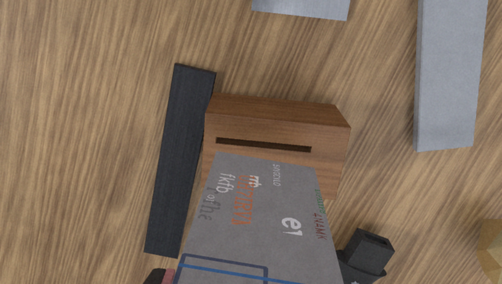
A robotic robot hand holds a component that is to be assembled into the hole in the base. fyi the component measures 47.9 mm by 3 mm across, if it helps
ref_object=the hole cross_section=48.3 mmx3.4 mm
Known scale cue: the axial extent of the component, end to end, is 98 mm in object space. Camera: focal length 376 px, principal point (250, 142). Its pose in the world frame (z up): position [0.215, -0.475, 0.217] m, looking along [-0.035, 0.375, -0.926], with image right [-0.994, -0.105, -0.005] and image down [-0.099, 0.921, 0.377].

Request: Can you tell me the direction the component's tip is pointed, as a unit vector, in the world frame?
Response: [-0.04, 0.00, -1.00]
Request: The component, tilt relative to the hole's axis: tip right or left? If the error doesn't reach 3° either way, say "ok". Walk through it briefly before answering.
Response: Tip at (265, 161)
50 mm back along its center line: (263, 220)
If it were straight, that would be at (269, 221)
The difference has a component of 5.7 px left
At about 2.78 px/mm, that's 5.7 / 2.78 = 2.1 mm
Its back end leans asin(2.1 / 50) = 2° that way, so its tip points right
=> ok
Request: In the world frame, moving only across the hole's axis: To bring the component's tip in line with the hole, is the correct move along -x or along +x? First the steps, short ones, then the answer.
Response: Move right ≈ 0.0 mm, along [-0.98, -0.18, 0.00]
Move farther from the camera ≈ -4.3 mm, along [-0.18, 0.98, 0.00]
x: 0.0 × -0.98 + -4.3 × -0.18 = 0.8 mm
=> +x
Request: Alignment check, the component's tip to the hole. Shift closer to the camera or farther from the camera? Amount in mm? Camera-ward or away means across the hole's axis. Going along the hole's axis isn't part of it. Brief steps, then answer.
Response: Tip at (265, 161), hole at (263, 145)
Gap along the axis ≈ 10.8 mm
Pushed straight in, it lands at (264, 152)
Its miss has a component of 7.8 px farther from the camera
Scale that way ≈ 1.81 px/mm
Offset = 7.8 / 1.81 = 4.3 mm
=> 4.3 mm closer
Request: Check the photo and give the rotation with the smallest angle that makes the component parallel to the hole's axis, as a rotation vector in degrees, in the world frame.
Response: [0, -2, 0]
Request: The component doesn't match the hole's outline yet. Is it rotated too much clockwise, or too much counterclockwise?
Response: It's rotated too much clockwise.
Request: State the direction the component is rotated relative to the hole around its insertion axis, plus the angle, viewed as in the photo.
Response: clockwise, 3°
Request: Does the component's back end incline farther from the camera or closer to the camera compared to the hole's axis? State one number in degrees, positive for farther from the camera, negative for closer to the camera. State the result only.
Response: -1
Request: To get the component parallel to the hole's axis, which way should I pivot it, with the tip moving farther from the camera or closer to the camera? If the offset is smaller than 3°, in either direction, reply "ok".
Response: ok
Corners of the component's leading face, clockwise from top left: (216, 150), (314, 167), (313, 173), (215, 156)
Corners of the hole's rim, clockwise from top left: (216, 137), (311, 146), (310, 152), (215, 143)
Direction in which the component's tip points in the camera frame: [0.05, -0.37, 0.93]
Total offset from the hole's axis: 4.3 mm
